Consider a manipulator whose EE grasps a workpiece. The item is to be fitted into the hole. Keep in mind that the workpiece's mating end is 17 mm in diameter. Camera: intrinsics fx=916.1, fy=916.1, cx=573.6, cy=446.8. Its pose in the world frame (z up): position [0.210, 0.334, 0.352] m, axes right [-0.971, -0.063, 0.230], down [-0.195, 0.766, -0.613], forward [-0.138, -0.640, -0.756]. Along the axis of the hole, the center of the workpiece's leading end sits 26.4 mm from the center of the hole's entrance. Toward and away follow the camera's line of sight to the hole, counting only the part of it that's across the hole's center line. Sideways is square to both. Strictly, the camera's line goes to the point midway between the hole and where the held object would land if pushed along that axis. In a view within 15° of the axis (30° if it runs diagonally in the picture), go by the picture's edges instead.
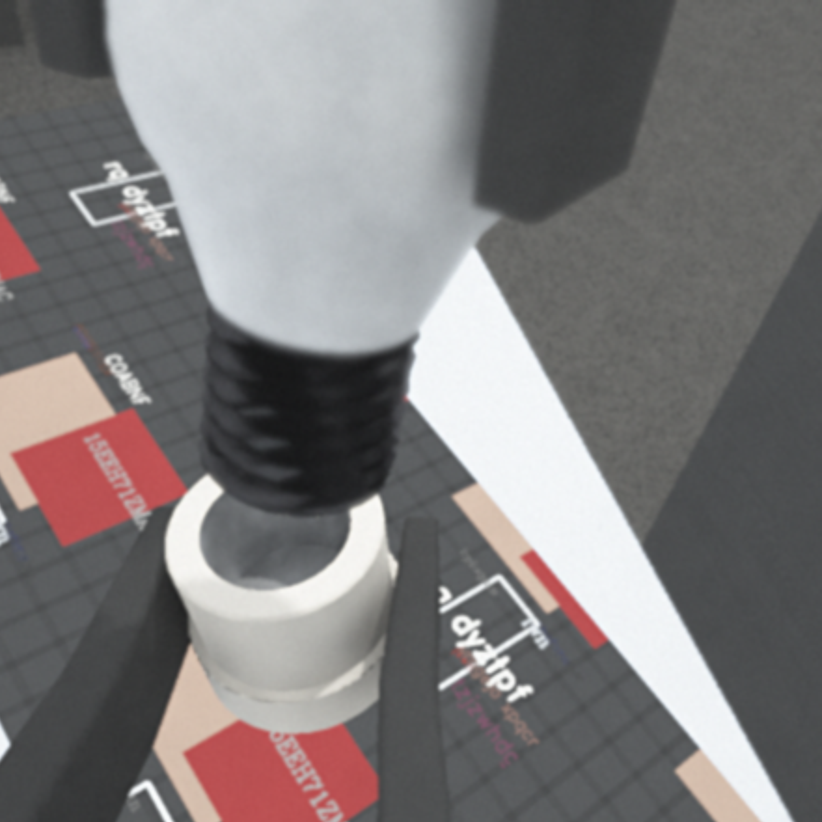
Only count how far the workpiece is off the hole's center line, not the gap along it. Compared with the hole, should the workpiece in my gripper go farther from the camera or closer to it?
It should go farther from the camera.
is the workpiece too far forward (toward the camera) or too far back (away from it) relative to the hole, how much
too far forward, 13.1 mm
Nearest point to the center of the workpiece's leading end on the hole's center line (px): (230, 370)
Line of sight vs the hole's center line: 37 degrees
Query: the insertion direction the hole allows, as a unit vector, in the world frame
[-0.15, 0.01, -0.99]
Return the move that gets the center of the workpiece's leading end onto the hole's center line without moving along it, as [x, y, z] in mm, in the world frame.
[9.1, -10.0, -1.5]
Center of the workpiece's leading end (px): (299, 459)
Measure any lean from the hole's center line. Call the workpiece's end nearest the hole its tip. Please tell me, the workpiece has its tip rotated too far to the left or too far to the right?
Too far to the left.
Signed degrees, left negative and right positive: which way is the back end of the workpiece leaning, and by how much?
+16°
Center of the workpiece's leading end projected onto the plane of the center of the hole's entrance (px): (334, 607)
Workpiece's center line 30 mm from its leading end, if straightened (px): (230, 170)
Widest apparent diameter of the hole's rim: 156 px
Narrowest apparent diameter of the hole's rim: 118 px
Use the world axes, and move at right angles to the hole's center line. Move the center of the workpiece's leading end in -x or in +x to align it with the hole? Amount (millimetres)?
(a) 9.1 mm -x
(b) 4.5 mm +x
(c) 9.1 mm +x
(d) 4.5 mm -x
c
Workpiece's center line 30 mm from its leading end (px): (339, 134)
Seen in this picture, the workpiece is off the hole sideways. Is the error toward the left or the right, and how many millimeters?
Toward the right, 3.9 mm
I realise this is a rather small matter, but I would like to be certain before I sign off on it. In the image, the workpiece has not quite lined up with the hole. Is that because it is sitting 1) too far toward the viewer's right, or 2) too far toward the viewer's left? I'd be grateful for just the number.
1
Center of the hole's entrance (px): (276, 526)
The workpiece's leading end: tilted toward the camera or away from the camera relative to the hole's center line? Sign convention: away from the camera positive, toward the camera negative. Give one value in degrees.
-9
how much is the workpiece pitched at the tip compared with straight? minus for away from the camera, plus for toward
+9°
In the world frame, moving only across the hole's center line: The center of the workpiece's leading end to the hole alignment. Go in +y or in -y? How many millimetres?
-y, 10.0 mm
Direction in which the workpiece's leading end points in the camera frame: [-0.26, 0.79, 0.56]
